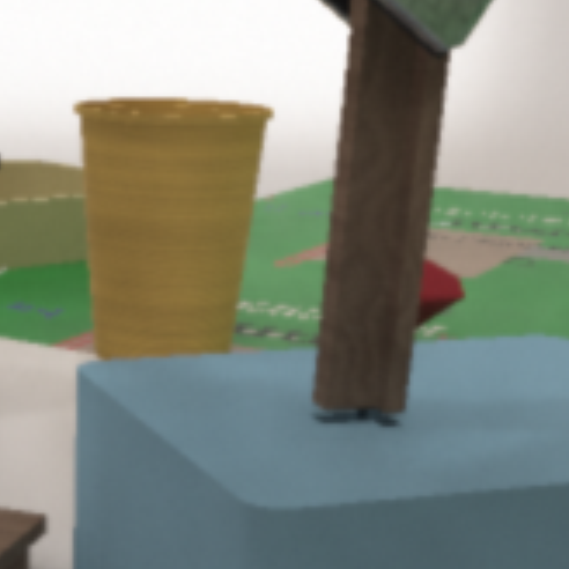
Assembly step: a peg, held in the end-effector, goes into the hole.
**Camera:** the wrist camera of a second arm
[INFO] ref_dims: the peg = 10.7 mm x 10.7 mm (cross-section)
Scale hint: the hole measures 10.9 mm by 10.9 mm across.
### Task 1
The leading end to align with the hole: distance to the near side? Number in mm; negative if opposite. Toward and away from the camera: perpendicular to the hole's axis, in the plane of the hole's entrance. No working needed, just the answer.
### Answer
0

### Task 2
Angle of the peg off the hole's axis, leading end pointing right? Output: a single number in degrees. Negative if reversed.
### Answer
0

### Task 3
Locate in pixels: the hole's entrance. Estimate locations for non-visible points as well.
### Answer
(351, 417)

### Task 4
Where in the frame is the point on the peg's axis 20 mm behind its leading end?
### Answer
(368, 260)

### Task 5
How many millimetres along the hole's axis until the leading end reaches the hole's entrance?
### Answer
1 mm

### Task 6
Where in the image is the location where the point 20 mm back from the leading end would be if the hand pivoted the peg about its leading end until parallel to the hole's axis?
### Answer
(368, 260)

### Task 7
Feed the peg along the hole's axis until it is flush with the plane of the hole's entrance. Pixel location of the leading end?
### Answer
(351, 417)
